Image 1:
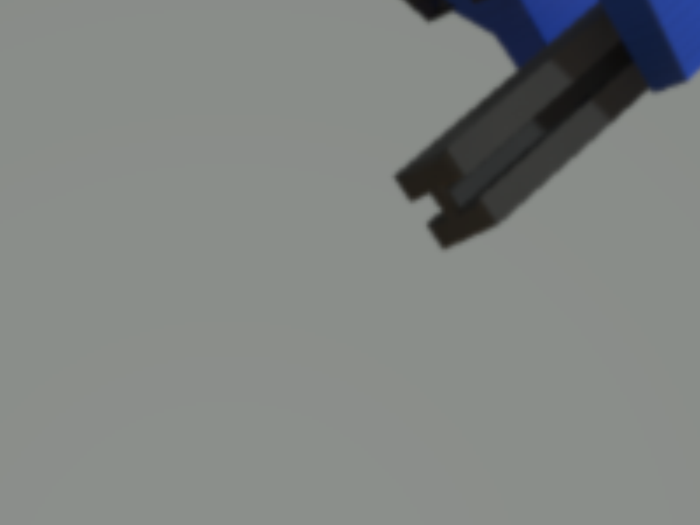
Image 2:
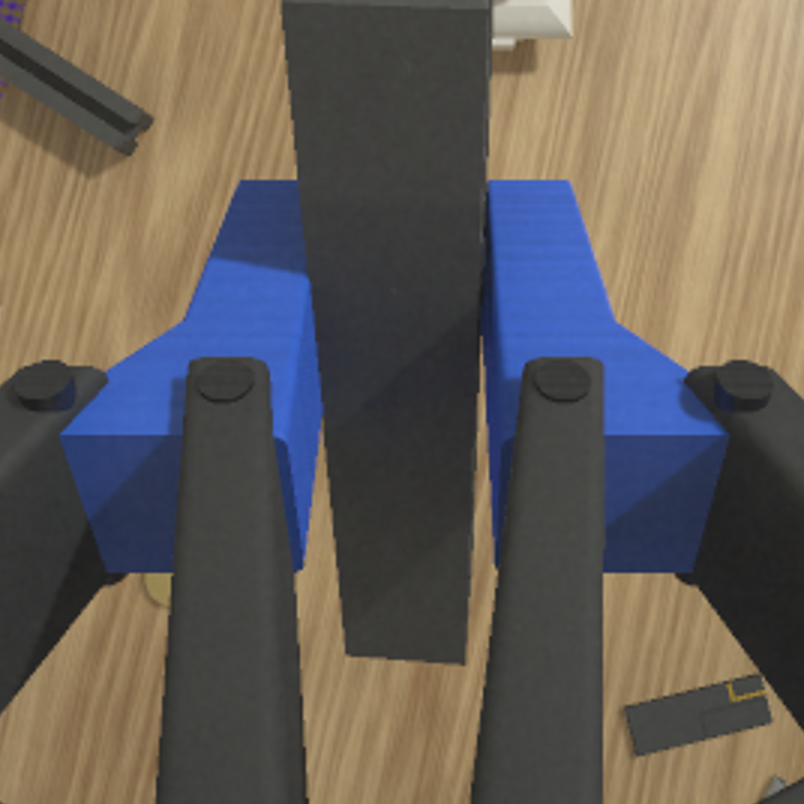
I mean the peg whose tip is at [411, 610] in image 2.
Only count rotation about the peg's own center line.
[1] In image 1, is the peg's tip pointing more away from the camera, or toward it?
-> toward

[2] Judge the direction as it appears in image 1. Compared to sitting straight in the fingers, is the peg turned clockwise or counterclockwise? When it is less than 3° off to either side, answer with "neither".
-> counterclockwise

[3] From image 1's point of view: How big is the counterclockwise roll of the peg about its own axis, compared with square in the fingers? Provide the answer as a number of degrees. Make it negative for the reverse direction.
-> 5

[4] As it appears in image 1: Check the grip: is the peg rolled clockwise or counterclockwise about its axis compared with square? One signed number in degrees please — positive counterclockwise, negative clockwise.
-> 5
